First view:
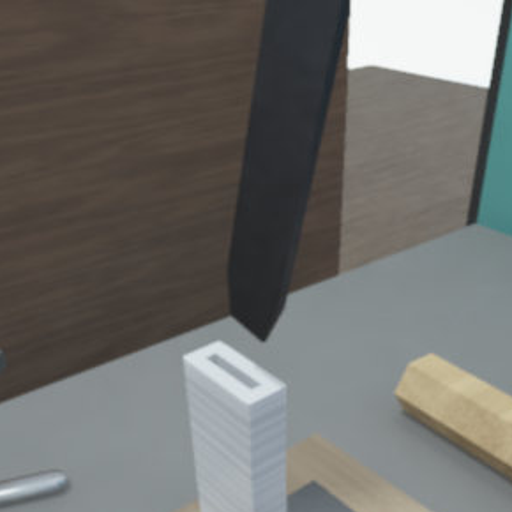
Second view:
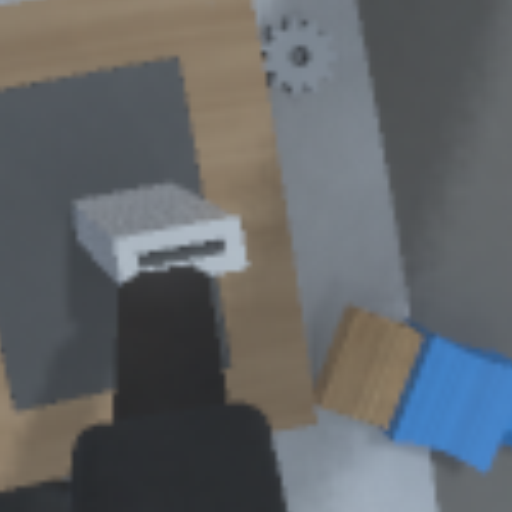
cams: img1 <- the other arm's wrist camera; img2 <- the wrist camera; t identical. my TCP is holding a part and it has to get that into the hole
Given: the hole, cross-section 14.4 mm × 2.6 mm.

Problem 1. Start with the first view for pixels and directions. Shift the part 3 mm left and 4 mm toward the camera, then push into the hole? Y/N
No. That move goes the wrong way. Swing the part's back end 11° left and 5° away from the camera, pivoting on its tip. Shift the part 3 mm left and 4 mm away from the camera. Then guide it straight in.
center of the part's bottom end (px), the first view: (247, 328)
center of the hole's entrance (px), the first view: (232, 370)
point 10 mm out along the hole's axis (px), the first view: (229, 324)
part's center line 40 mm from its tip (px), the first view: (291, 84)
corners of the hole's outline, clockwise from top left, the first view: (205, 357), (215, 353), (262, 384), (251, 390)
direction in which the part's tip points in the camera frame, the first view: [-0.16, 0.74, 0.66]
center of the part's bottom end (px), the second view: (163, 271)
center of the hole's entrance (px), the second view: (181, 253)
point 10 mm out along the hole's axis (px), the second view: (193, 262)
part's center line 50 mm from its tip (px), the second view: (169, 382)
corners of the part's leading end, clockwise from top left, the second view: (134, 273), (192, 264), (193, 269), (135, 278)
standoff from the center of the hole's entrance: 11 mm
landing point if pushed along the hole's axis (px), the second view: (151, 260)
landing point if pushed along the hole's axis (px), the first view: (250, 381)
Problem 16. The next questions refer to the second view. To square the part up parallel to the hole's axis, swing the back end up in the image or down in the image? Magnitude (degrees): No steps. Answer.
up, 7°
